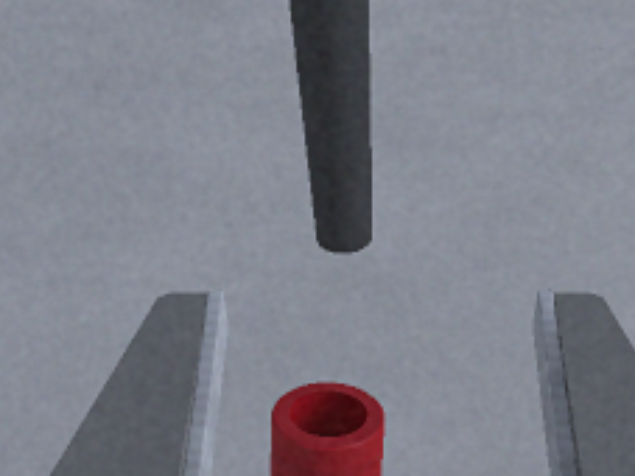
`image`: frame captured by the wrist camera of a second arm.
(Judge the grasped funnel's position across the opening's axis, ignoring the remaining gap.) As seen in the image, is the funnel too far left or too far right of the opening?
Too far right
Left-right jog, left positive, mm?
1.3 mm
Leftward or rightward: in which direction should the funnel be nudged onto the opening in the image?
Leftward
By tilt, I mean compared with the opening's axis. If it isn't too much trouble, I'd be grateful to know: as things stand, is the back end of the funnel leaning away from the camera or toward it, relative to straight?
Toward
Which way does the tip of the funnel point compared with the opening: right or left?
Right
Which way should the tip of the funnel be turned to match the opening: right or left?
Left
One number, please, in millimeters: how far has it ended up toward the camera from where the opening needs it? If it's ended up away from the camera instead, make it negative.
-3.9 mm
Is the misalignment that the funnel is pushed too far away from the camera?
Yes
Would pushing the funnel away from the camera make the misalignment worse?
Yes
